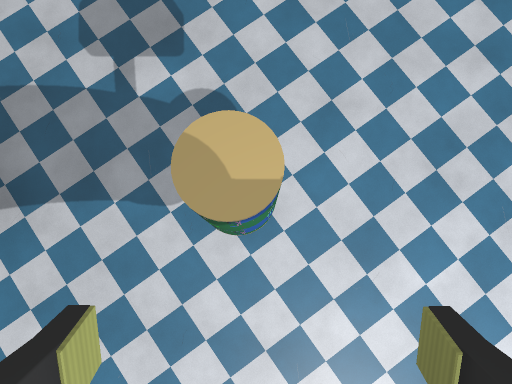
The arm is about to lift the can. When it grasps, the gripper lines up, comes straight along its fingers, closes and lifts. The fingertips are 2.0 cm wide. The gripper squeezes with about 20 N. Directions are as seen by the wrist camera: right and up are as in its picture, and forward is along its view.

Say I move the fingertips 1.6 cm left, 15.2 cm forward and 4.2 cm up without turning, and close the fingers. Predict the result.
It's held firmly, and lifts cleanly.

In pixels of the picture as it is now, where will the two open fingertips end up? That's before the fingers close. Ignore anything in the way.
[161, 195] and [306, 195]
